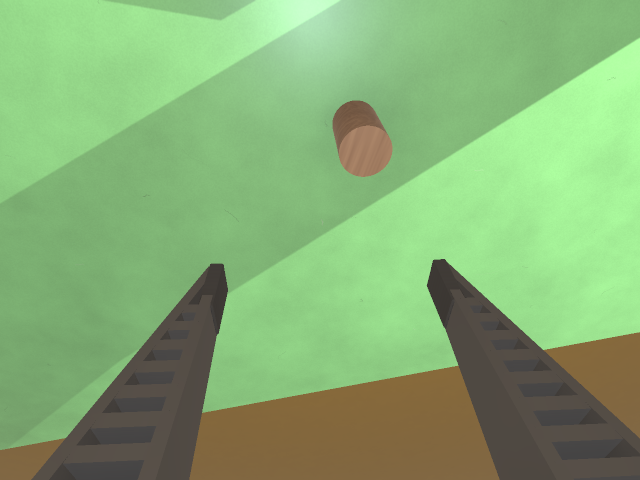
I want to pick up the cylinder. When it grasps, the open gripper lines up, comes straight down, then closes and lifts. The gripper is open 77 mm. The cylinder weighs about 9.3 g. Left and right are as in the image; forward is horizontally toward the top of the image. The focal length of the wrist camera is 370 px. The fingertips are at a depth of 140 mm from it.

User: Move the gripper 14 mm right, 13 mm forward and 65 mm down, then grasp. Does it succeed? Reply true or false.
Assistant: false

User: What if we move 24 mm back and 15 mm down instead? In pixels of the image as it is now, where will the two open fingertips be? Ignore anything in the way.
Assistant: (239, 296) and (410, 292)

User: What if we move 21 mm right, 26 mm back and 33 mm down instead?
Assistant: (288, 269) and (443, 266)
